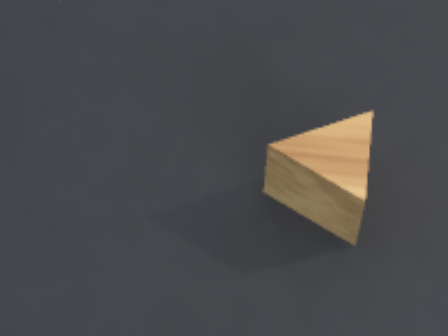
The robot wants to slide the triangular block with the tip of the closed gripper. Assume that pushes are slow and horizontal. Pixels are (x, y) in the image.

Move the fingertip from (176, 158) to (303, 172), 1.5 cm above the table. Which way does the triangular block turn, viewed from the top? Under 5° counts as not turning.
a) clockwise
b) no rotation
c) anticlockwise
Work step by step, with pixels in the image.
In the image, it goes mostly right.
The center of mass is at (331, 175). Projected to the push's height, it's at (330, 179).
The push's line passes through the center of mass.
Pushing right, through the center of mass, slides it with almost no turn.
Answer: b
